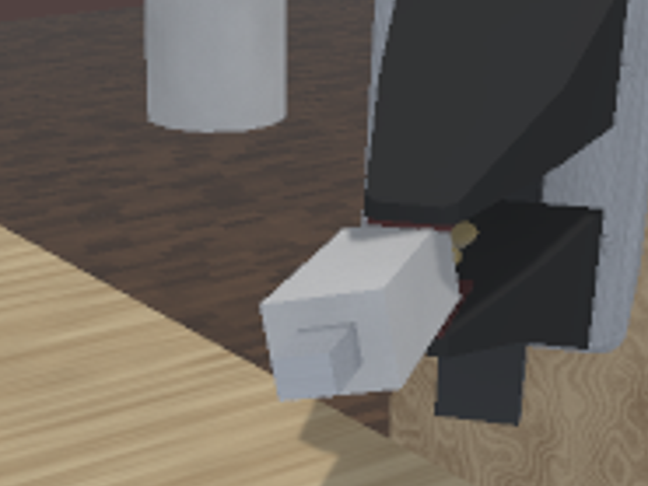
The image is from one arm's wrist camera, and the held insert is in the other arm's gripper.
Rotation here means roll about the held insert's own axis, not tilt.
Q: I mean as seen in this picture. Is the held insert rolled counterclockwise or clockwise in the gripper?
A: Counterclockwise
